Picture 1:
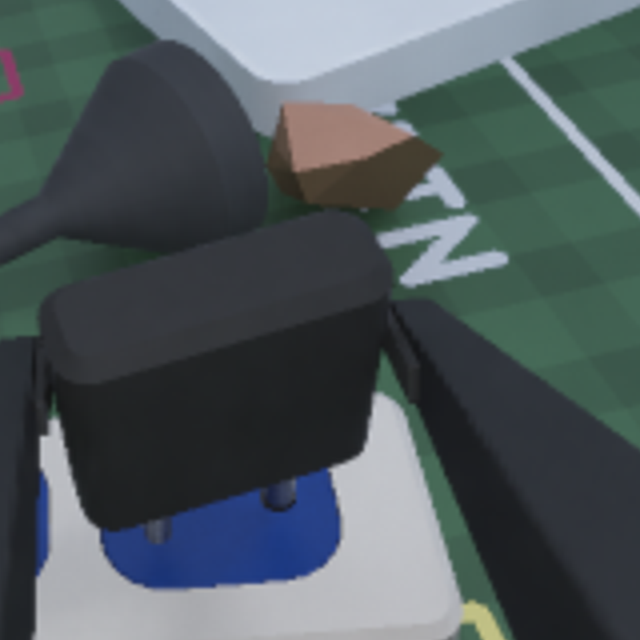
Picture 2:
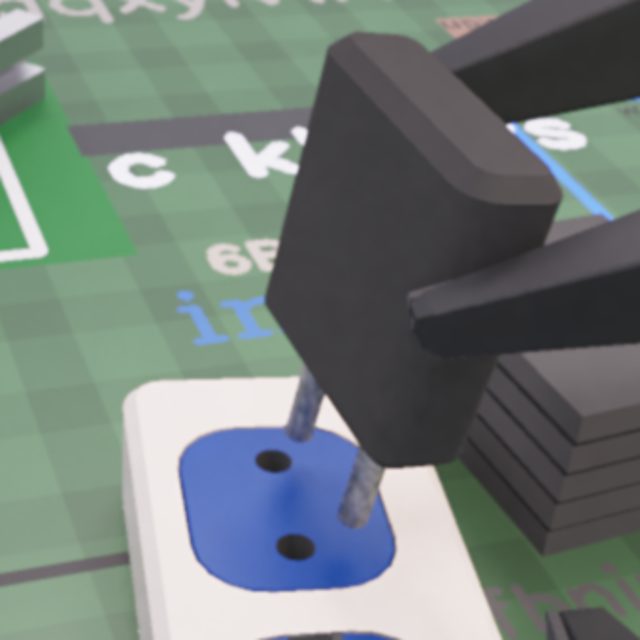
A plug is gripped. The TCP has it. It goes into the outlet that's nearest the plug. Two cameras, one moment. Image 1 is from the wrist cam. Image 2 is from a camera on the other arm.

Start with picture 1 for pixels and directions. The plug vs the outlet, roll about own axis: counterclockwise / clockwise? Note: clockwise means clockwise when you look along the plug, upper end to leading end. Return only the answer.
counterclockwise
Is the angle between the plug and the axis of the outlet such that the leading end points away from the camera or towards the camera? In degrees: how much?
away, 8°
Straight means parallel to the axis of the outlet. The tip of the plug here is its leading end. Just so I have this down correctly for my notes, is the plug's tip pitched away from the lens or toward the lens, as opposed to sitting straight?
Away
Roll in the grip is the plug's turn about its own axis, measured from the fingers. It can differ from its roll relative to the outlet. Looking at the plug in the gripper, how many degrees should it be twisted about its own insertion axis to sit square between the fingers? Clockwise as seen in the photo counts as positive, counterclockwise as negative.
13°
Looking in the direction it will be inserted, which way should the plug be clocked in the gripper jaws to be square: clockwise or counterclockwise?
Clockwise
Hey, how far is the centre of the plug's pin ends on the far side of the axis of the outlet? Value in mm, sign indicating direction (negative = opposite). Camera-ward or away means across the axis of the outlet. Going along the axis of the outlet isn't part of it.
-5
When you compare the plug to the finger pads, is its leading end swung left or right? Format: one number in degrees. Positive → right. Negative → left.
0
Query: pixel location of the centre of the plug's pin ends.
[219, 513]
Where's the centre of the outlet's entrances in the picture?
[215, 502]
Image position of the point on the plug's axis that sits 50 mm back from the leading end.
[214, 315]
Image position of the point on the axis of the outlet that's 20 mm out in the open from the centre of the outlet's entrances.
[211, 419]
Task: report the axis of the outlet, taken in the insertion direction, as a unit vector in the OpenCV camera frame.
[0.13, 0.73, 0.67]
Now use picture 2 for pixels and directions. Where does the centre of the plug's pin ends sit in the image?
[323, 476]
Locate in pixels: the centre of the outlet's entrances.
[284, 502]
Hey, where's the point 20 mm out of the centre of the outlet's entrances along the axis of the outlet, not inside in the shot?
[297, 389]
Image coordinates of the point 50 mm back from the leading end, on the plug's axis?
[428, 150]
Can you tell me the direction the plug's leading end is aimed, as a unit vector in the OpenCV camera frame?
[-0.21, 0.73, 0.65]
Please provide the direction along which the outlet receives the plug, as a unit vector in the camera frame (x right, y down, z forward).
[-0.07, 0.73, 0.67]
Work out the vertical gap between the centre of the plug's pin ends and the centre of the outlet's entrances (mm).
5 mm
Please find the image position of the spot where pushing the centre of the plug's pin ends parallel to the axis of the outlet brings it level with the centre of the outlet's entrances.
[320, 501]
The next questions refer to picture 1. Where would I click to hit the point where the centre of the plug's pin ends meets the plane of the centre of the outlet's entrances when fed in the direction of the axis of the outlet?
[219, 531]
